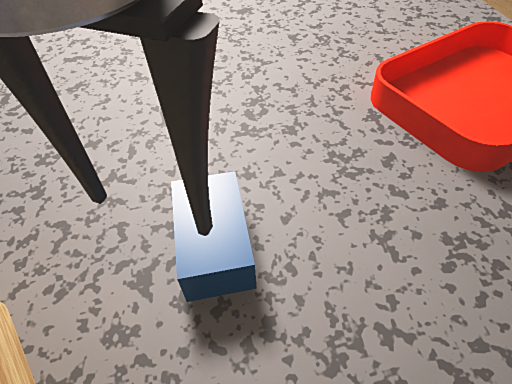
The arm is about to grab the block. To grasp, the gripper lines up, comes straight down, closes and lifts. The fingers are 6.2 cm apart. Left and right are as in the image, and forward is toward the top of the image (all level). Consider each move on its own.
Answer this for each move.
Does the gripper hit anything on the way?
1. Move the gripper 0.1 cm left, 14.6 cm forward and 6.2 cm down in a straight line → No.
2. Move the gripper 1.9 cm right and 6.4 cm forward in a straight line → No.
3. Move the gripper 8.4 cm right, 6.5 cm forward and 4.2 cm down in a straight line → No.
